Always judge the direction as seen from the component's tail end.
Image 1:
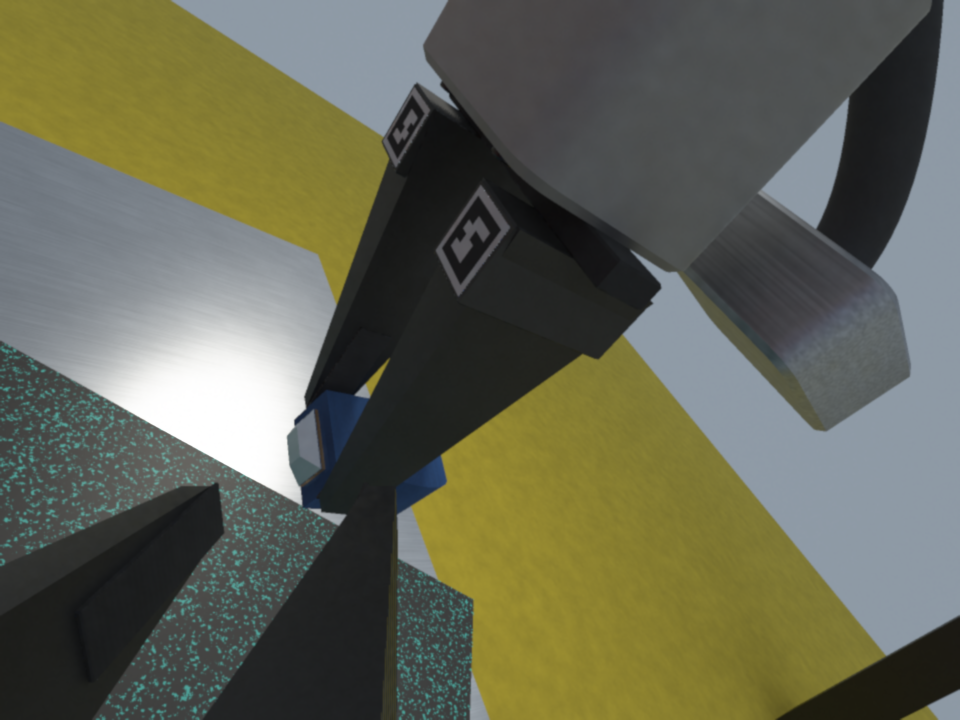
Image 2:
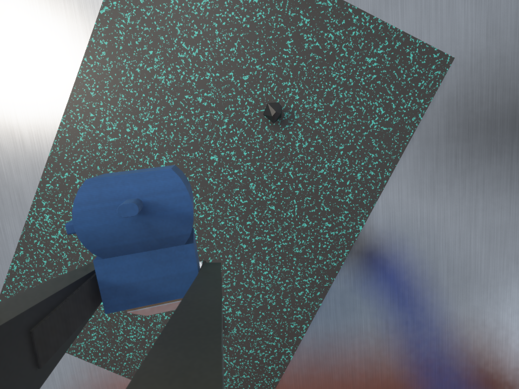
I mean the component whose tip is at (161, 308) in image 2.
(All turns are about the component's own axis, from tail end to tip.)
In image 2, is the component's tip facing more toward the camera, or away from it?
away
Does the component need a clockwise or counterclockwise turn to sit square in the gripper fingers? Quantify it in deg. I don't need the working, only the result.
clockwise, 13 degrees
